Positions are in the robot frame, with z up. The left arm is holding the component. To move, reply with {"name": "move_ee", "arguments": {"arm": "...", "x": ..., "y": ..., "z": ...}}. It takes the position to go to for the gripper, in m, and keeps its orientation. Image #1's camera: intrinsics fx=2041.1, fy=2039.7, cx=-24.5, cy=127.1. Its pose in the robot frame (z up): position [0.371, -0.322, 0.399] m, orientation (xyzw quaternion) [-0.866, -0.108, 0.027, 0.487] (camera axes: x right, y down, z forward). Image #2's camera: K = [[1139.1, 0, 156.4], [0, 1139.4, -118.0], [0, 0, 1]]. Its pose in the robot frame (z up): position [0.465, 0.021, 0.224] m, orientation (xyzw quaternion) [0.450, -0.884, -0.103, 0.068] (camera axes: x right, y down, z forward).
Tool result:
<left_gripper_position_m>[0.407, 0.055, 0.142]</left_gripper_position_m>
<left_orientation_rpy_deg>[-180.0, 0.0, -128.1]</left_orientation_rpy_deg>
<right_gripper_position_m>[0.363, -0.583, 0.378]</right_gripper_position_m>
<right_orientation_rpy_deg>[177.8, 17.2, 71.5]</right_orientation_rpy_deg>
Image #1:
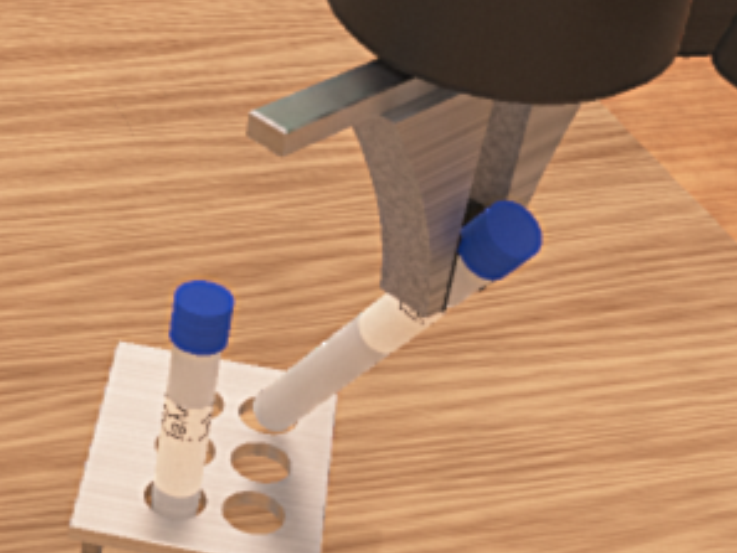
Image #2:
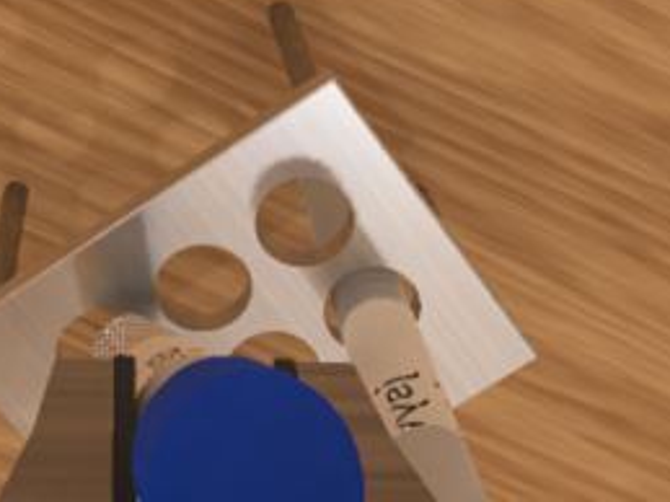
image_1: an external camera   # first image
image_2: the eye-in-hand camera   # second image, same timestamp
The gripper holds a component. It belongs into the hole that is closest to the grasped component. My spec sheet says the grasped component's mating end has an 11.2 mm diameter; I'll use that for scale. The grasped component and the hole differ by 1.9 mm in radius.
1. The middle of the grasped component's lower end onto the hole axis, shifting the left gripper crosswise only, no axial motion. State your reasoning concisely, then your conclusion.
Now at [0.407, 0.055, 0.142]
Move by [-0.001, 0.005, 0.000]
x: 0.407 - 0.001 = 0.406
y: 0.055 + 0.005 = 0.060
z: 0.142 + 0.000 = 0.142
So: {"name": "move_ee", "arguments": {"arm": "left", "x": 0.406, "y": 0.060, "z": 0.142}}
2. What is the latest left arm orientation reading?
[-180.0, 0.0, -128.1]
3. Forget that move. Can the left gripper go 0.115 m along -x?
{"name": "move_ee", "arguments": {"arm": "left", "x": 0.292, "y": 0.055, "z": 0.142}}
